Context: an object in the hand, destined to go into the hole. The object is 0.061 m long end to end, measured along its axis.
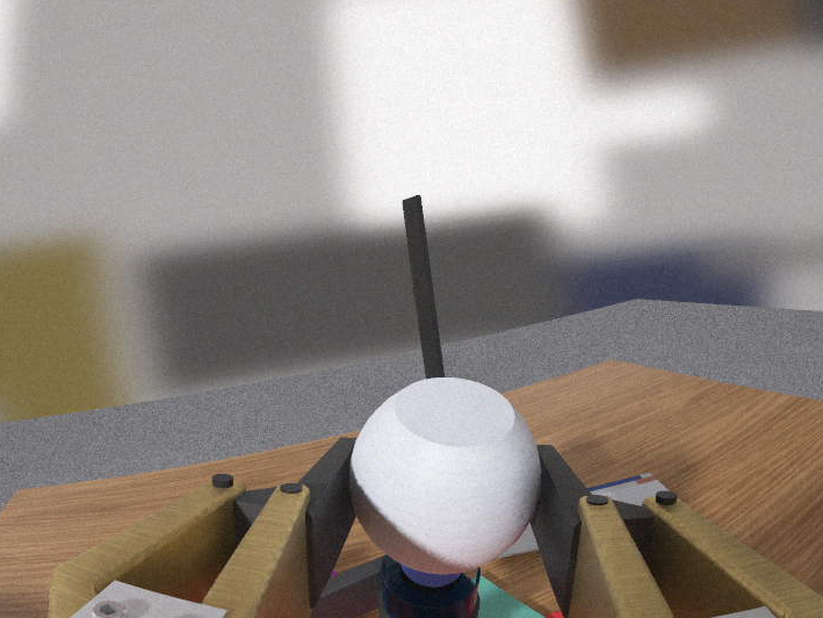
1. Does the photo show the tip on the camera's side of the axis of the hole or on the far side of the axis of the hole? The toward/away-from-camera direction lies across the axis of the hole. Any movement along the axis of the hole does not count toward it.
Camera's side

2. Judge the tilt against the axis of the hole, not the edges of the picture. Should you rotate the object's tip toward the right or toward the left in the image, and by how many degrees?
Toward the right, 3°

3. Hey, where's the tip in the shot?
[431, 563]

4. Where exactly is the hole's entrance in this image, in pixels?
[431, 568]

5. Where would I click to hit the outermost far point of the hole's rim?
[432, 546]

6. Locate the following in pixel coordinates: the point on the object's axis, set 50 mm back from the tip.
[449, 444]

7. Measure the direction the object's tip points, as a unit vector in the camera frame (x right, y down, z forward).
[-0.10, 0.94, 0.34]

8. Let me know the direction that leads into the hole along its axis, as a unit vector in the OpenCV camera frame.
[-0.05, 0.94, 0.33]

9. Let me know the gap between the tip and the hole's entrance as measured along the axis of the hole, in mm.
5.3 mm

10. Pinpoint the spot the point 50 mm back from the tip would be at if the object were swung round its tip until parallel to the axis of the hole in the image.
[439, 442]

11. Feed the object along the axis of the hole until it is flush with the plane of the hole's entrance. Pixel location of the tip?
[431, 573]
